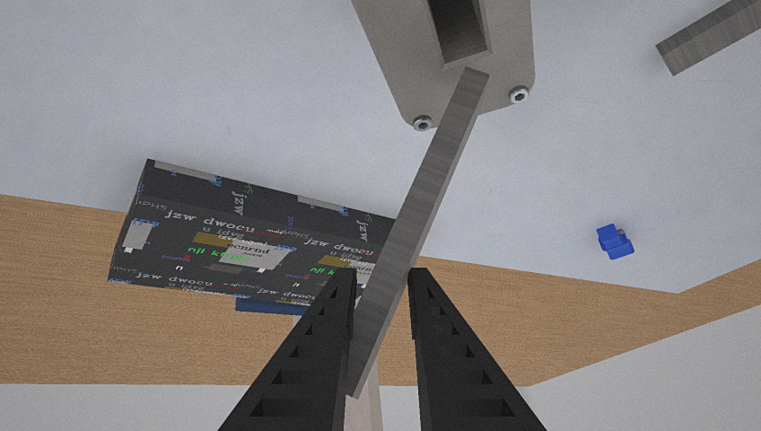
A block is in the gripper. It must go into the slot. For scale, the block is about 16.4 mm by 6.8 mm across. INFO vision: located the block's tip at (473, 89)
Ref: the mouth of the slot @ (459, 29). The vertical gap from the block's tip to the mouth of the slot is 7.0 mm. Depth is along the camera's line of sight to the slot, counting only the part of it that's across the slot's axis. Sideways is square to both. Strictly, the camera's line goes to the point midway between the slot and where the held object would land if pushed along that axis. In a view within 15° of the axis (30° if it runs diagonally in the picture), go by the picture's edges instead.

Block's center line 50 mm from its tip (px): (403, 248)
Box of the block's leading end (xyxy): [458, 65, 490, 110]
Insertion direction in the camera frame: [-0.11, -0.85, 0.52]
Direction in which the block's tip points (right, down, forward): [0.40, -0.85, 0.34]
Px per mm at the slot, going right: 4.0
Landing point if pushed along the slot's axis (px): (468, 71)
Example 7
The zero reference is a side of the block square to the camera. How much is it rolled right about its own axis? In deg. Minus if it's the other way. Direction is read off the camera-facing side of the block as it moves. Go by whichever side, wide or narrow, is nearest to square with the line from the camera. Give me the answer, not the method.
-6
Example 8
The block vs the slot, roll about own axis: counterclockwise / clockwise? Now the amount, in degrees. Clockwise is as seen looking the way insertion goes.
Clockwise, 18°
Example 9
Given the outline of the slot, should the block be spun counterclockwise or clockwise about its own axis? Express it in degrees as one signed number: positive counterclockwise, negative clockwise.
18
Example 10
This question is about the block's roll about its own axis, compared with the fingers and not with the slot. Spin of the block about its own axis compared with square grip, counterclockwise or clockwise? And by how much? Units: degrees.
Counterclockwise, 2°
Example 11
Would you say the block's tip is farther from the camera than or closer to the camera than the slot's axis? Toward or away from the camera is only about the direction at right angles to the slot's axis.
Farther
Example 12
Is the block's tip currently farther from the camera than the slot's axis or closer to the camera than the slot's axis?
Farther
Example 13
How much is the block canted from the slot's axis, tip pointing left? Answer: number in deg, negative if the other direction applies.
-31
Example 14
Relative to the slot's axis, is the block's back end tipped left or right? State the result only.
Left
